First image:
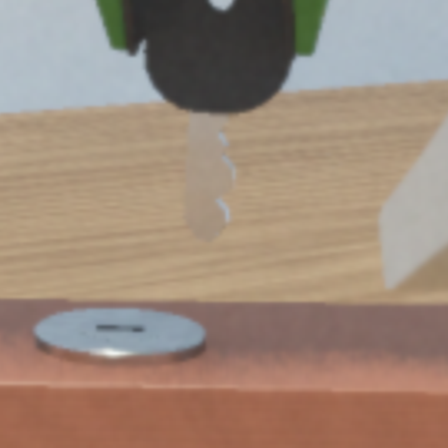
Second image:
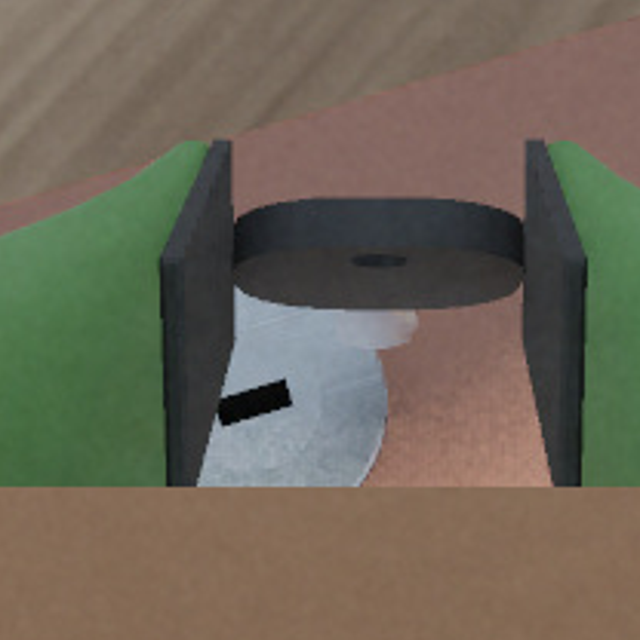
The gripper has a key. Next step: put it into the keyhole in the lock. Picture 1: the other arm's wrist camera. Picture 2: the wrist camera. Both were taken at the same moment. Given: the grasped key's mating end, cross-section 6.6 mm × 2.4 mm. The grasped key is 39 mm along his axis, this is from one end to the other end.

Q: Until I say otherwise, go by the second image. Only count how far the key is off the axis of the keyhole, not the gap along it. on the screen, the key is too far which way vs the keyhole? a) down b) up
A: b

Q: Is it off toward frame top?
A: Yes

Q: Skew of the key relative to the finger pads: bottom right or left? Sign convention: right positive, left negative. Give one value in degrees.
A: -1

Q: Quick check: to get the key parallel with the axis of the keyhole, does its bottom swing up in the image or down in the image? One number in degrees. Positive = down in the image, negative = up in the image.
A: 0

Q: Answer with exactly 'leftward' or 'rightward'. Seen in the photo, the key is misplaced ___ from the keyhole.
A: rightward

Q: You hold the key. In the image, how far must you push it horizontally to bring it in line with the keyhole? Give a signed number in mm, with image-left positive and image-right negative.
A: +11.4 mm

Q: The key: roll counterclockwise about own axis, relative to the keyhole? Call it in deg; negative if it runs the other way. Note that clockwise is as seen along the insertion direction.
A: -17

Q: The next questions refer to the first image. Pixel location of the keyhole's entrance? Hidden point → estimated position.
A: (120, 328)

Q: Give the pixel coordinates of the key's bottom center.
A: (206, 239)

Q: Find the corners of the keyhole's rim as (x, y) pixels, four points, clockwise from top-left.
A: (95, 326), (143, 326), (144, 331), (96, 330)

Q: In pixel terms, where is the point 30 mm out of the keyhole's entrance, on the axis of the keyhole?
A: (124, 123)

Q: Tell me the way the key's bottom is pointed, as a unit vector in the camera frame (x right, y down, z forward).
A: [-0.02, 0.98, 0.22]

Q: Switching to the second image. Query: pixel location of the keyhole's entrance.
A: (253, 402)

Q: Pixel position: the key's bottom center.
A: (375, 334)

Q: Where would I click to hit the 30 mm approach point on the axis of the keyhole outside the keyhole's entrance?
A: (222, 344)

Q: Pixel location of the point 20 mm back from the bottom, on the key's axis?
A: (377, 283)

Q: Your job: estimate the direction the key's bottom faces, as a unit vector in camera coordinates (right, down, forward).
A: [-0.02, 0.25, 0.97]

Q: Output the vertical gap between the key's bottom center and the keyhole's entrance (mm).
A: 13.2

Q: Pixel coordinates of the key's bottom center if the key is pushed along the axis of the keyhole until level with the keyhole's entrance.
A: (377, 361)

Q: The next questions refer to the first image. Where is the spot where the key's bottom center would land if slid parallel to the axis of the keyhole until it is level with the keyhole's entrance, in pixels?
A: (203, 329)

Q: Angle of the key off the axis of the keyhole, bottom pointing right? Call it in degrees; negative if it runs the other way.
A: -1

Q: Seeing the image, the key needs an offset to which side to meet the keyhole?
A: The left

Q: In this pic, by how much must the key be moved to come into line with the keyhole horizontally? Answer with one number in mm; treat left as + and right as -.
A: +12.0 mm
